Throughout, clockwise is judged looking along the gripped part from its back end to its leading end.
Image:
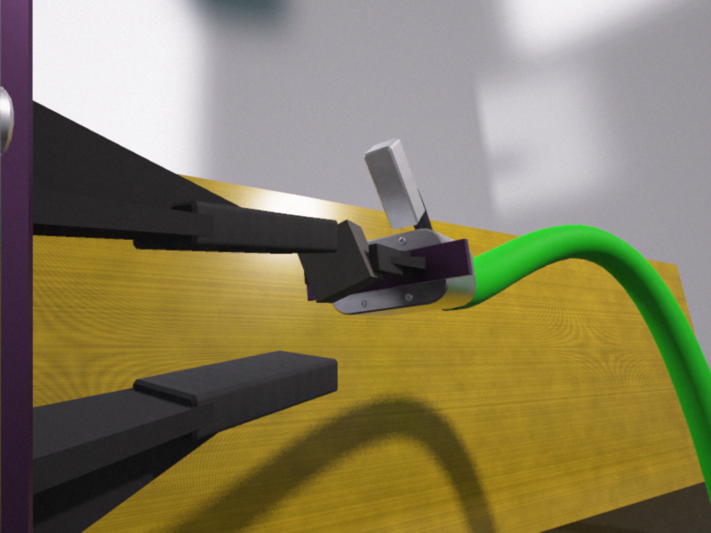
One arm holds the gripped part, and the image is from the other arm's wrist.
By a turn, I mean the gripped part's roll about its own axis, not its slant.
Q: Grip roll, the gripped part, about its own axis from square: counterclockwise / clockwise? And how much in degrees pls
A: clockwise, 16°
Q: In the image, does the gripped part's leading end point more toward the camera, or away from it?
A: toward
